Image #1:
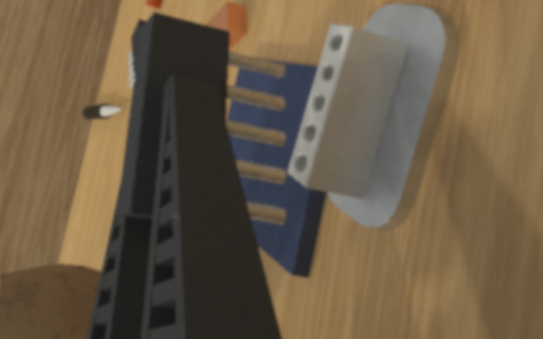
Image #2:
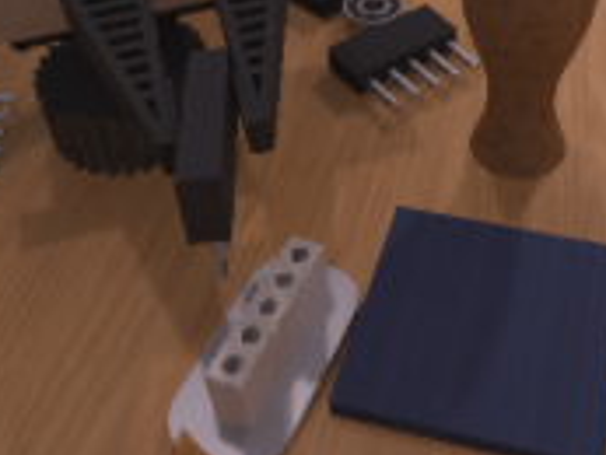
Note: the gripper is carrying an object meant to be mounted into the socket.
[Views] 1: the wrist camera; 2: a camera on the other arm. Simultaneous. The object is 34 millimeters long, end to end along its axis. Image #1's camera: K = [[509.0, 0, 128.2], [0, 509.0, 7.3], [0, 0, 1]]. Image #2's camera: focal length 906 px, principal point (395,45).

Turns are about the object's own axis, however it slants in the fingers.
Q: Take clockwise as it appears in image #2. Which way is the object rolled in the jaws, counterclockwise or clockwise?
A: Clockwise
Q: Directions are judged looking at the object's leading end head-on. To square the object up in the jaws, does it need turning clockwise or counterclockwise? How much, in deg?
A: Clockwise, 12°
